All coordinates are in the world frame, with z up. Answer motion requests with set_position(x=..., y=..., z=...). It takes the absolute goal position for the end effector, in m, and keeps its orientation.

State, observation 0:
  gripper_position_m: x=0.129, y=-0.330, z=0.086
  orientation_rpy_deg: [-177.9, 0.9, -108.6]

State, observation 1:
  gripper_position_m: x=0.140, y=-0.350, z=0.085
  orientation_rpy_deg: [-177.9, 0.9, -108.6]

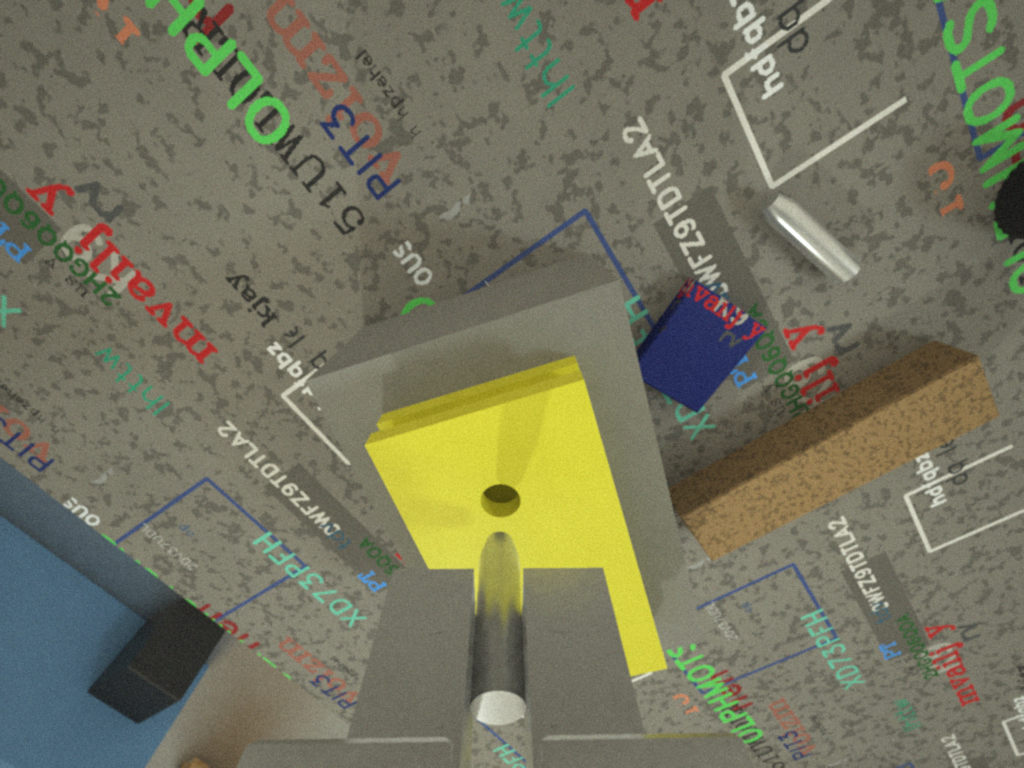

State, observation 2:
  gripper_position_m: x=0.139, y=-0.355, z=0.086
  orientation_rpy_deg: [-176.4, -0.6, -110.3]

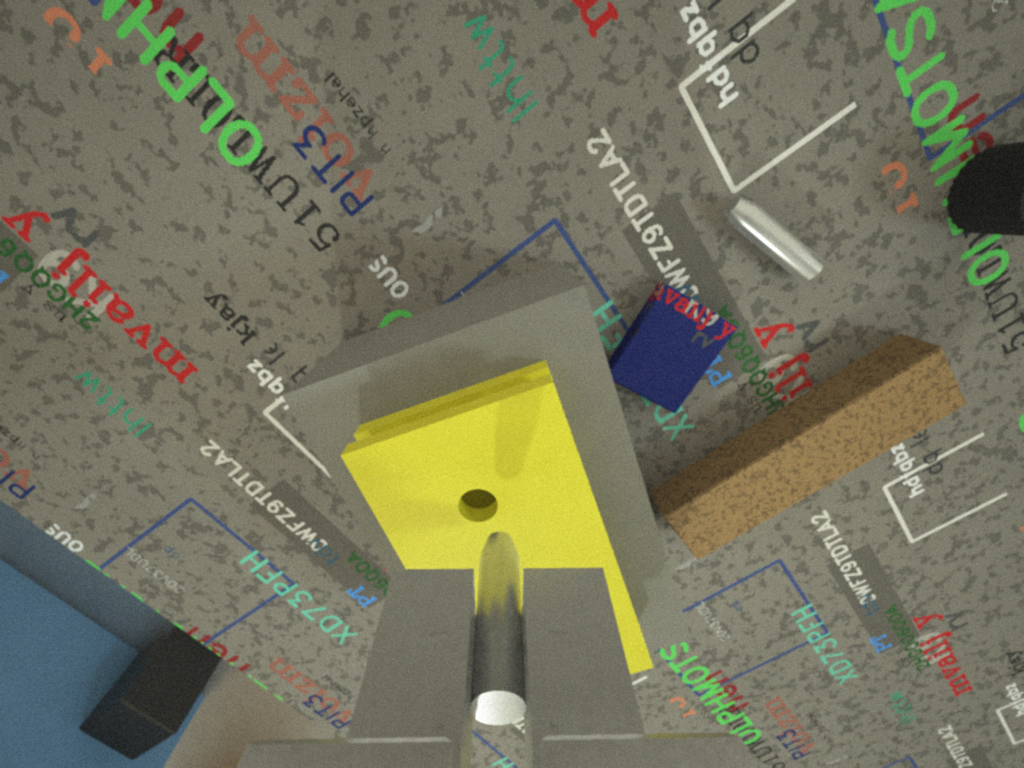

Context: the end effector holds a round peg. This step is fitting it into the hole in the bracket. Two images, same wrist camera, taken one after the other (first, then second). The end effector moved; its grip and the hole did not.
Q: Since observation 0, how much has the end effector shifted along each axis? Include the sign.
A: x=0.010, y=-0.025, z=0.000
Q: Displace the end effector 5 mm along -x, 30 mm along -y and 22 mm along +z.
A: set_position(x=0.134, y=-0.385, z=0.108)
